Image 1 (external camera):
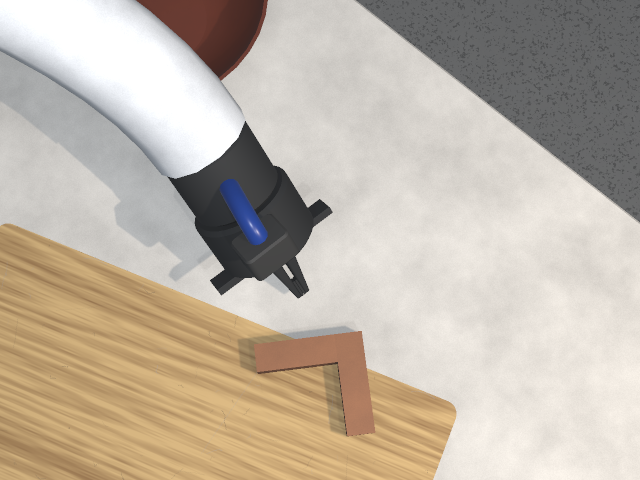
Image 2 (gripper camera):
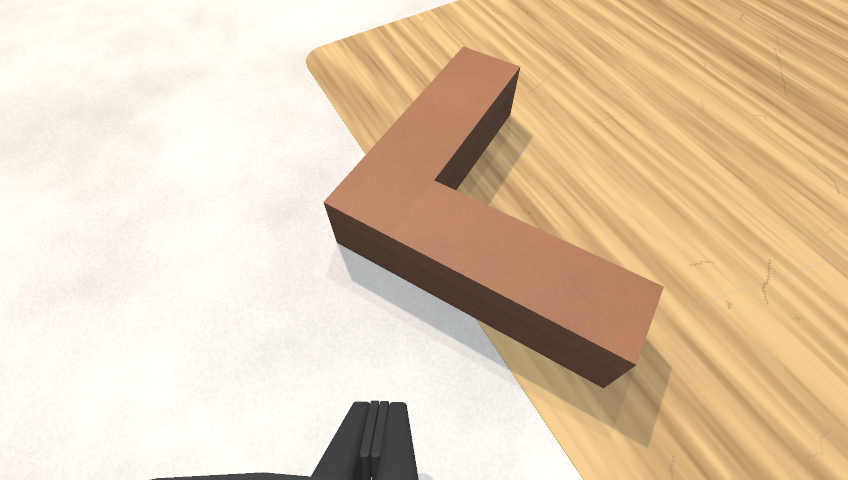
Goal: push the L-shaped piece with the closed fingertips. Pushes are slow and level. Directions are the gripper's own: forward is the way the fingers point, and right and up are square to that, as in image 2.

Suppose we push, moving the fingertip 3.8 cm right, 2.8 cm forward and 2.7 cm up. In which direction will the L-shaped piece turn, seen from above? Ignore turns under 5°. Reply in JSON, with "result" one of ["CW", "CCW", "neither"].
{"result": "CCW"}
